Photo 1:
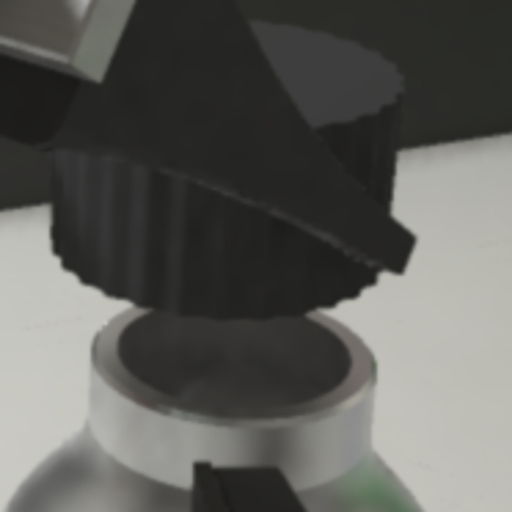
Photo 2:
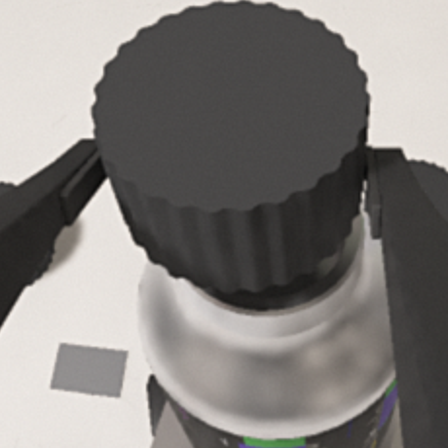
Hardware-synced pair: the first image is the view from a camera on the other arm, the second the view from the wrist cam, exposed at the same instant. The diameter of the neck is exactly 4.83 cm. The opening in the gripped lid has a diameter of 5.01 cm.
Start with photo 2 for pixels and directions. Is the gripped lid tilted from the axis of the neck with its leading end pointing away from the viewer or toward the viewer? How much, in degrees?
0.0°

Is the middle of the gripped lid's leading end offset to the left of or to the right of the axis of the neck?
Left

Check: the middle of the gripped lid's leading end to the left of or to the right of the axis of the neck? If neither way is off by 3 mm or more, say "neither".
Left

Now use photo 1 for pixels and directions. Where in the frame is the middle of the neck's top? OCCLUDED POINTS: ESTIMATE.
x=233, y=351

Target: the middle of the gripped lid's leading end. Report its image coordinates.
x=217, y=245

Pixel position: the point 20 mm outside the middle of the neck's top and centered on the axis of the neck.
x=241, y=243

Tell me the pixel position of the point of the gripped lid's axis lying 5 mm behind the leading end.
x=218, y=218

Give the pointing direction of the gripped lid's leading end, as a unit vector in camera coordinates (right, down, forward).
[-0.03, 0.92, 0.39]

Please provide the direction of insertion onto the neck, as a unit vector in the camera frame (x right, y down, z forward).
[-0.03, 0.92, 0.39]

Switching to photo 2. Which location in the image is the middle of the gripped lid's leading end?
x=240, y=183

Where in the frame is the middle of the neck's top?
x=266, y=226

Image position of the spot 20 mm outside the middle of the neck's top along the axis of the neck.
x=261, y=179

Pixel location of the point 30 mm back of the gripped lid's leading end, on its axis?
x=229, y=96

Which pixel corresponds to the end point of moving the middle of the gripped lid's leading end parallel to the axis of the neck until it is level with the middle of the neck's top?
x=246, y=226

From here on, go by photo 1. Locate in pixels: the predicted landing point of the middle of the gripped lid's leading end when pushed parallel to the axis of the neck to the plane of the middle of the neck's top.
x=210, y=342

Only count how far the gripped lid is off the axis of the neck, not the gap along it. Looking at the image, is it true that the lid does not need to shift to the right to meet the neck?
No
